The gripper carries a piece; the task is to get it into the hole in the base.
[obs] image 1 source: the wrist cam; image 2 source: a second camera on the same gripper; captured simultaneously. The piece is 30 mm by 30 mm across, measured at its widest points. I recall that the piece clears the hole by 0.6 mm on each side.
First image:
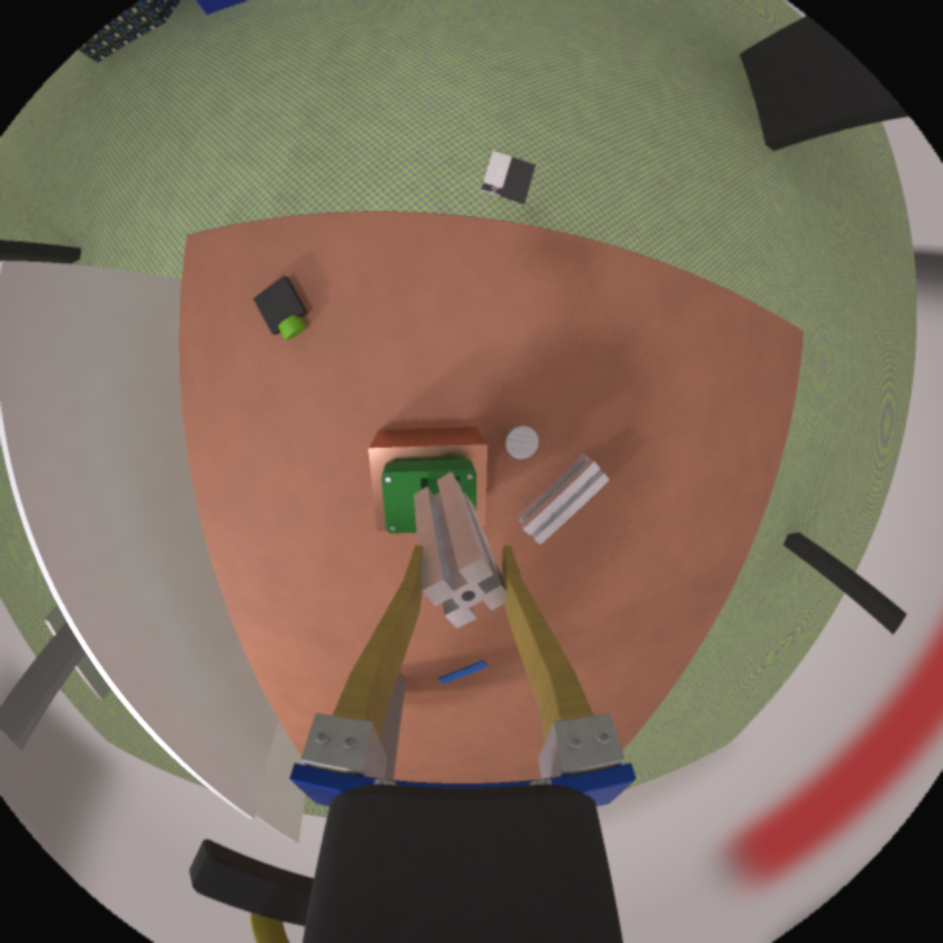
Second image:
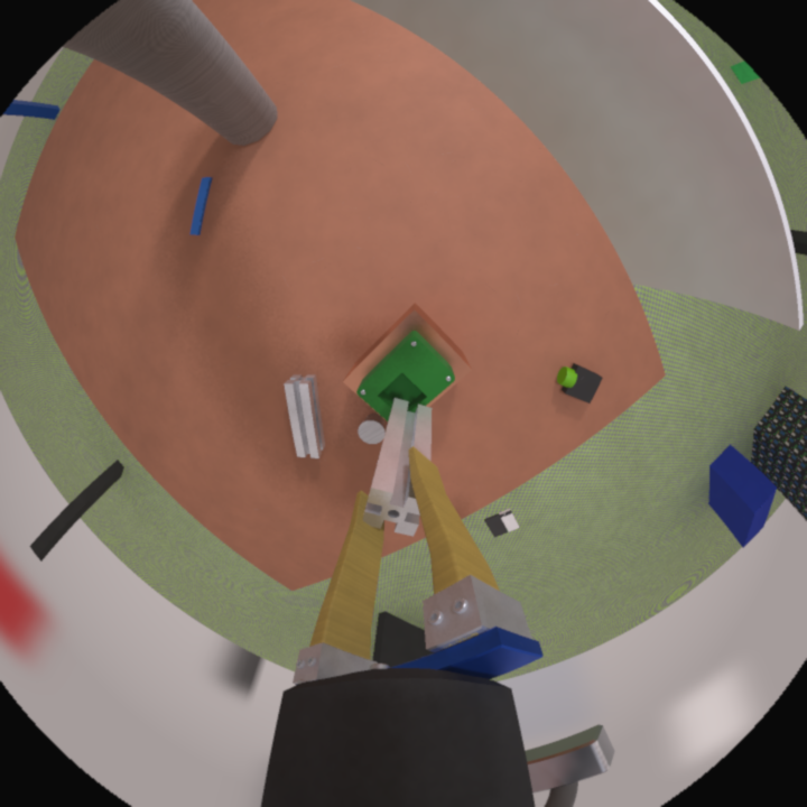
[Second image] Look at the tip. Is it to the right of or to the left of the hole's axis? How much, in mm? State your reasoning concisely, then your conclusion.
Tip at (408,418), hole at (402,396)
Gap along the axis ≈ 27.8 mm
Pushed straight in, it lands at (409,404)
Its miss has a component of 8.1 px to the right
Scale that way ≈ 1.14 px/mm
Offset = 8.1 / 1.14 = 7.1 mm
Answer: 7.1 mm right
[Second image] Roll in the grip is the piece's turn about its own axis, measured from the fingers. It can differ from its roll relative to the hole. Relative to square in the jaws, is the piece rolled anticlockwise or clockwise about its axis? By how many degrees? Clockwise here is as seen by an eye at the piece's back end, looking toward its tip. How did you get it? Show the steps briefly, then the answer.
Across its tip, its midline runs from (390,414) to (426,423)
Square in the fingers, that would run from (395,406) to (421,430)
So it's rolled about 30° anticlockwise
Answer: 30 degrees anticlockwise
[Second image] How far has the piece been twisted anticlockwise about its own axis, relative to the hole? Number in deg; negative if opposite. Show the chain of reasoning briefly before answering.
Across its tip, its midline runs from (390,414) to (426,423)
Matched to the hole, that would run from (395,406) to (421,430)
So it's rolled about 31° anticlockwise
Answer: 31
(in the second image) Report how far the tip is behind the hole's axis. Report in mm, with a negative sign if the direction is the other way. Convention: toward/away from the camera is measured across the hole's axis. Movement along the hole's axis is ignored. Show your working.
The second image: tip at (408,418), hole at (402,396)
The first image: tip at (443,499), hole at (441,496)
Let g be the gap along the axis, d the offset away from the second image's camera, and s the offset to the right in the second image
s ≈ 7.1 mm
In the second image it looks 17.3 mm out along the axis: 0.4 g + 0.91 d - 0.03 s = 17.3
In the first image it looks 2.7 mm out along the axis: 0.42 g - 0.52 d - 0.74 s = 2.7
Solving: g = 27.7 mm, d = 7.1 mm
Answer: 7.1
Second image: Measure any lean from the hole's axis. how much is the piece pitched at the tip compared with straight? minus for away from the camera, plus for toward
+2°
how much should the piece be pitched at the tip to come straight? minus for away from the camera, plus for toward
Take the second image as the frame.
-2°
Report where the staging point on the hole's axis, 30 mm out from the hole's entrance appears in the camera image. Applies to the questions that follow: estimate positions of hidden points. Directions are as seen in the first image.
(443,513)
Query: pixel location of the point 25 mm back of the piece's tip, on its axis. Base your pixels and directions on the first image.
(448,516)
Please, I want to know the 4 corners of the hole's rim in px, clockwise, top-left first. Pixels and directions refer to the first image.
(420,478), (461,476), (461,513), (422,514)
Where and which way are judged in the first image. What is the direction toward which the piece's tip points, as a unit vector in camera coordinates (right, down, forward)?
[-0.15, -0.34, 0.93]
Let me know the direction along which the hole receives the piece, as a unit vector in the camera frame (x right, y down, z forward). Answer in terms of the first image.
[-0.10, -0.34, 0.94]
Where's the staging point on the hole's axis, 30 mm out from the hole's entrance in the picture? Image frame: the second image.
(400,411)
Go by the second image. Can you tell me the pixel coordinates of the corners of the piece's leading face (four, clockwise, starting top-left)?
(394,397), (431,407), (421,438), (386,429)
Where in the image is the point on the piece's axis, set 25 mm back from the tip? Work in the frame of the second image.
(405,435)
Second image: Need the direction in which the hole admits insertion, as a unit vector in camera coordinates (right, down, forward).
[0.07, -0.41, 0.91]
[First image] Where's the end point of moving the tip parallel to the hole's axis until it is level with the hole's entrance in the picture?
(441,484)
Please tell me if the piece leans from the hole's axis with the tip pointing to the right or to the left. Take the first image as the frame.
Left
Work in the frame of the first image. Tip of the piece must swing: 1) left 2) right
2
